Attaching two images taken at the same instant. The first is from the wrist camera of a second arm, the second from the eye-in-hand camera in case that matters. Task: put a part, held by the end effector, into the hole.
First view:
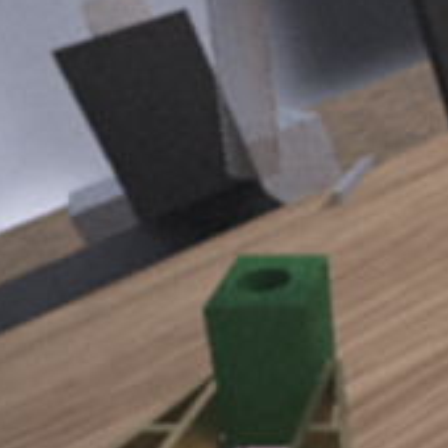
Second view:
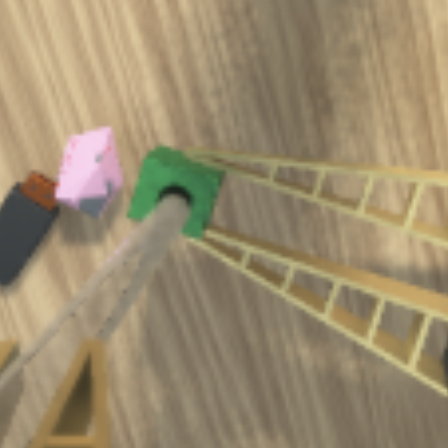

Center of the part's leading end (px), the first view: (255, 170)
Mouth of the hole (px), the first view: (264, 279)
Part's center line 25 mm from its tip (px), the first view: (237, 20)
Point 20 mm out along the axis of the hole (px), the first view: (252, 179)
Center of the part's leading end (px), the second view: (172, 212)
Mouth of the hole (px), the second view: (175, 201)
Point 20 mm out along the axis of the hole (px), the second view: (165, 213)
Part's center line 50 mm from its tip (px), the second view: (142, 250)
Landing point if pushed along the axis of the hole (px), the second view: (182, 199)
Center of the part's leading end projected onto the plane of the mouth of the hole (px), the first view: (269, 284)
